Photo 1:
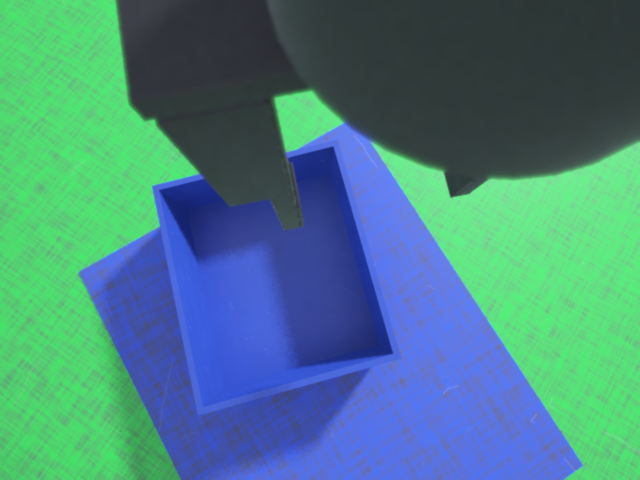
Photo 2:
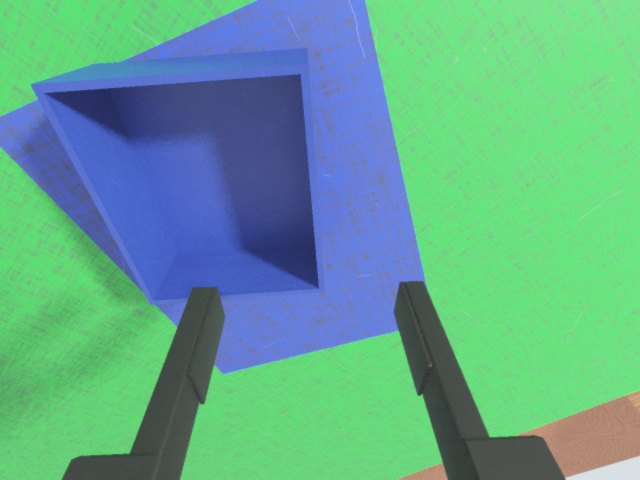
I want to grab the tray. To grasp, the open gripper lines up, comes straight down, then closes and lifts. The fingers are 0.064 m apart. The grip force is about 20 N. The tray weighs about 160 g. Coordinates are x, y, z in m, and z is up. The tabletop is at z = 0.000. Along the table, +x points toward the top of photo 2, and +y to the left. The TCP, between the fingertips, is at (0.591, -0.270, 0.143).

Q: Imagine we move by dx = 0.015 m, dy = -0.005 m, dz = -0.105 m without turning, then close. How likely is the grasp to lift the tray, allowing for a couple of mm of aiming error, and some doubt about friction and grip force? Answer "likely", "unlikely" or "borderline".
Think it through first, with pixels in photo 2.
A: Open fingertips: (260, 152) and (367, 150)
Their height above the table: 0.038 m
Way in: clear.
The fingers overlap it by 0.020 m from their tips.
Width at the pads: 0.004 m
Once gripped, the pads press on it head-on.
Weight: about 160 g
Center of mass: (223, 183), 0.067 m horizontally from the middle of where it's gripped
The pads can hold that.
Answer: likely
